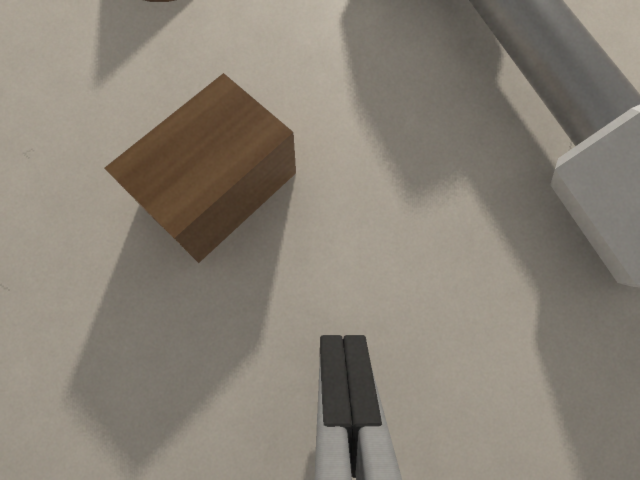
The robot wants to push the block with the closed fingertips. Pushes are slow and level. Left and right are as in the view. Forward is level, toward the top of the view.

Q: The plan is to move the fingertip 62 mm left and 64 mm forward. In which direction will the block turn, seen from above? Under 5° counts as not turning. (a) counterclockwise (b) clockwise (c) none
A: b
